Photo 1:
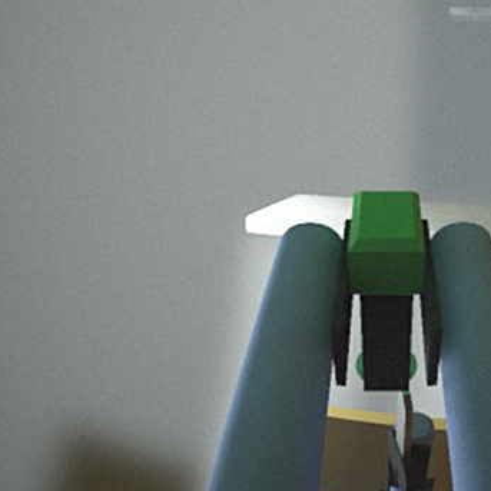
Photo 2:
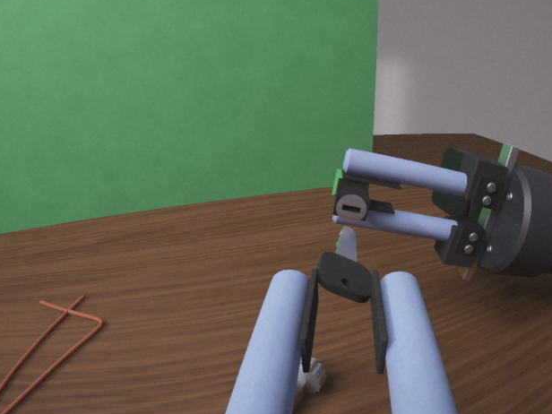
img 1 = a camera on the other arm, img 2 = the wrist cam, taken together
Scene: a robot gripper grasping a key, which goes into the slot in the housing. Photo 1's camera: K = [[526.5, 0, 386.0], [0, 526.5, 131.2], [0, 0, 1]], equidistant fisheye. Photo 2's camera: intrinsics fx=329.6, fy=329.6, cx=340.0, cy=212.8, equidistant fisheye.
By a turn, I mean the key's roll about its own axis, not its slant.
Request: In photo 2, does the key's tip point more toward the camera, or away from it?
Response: Away
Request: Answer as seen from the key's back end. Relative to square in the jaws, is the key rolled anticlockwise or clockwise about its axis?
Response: Clockwise
